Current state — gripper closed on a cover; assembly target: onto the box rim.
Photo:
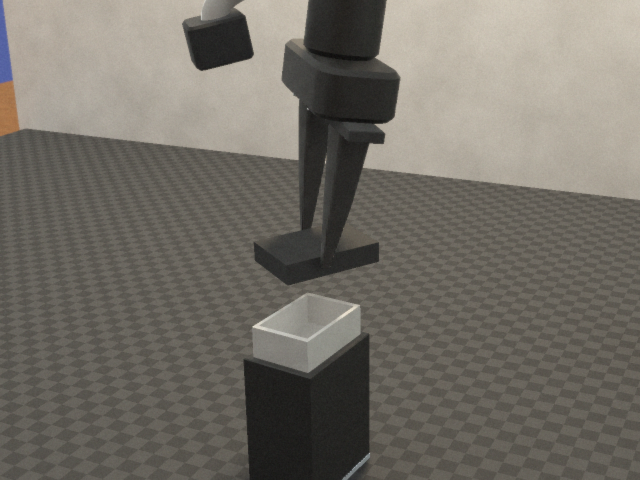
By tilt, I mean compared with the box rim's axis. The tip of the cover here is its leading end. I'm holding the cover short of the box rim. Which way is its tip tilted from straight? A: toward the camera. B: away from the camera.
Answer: B
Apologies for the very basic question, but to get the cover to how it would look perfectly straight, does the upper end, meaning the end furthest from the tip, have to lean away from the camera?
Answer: Yes
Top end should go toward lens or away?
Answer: away
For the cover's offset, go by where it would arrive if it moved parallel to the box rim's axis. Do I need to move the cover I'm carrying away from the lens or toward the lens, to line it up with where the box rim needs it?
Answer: I need to move it toward the lens.
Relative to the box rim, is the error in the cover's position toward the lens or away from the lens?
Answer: Away from the lens
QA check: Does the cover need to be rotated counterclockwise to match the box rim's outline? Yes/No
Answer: Yes
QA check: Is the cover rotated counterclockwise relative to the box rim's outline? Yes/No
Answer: No
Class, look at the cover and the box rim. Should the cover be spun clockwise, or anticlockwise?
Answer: anticlockwise
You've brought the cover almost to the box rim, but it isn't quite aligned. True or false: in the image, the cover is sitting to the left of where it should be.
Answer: False
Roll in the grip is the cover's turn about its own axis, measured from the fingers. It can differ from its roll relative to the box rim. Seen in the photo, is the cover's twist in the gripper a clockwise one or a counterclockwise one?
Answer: It's a counterclockwise twist.
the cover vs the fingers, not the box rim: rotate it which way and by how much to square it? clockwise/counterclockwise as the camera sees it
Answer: clockwise, 15°
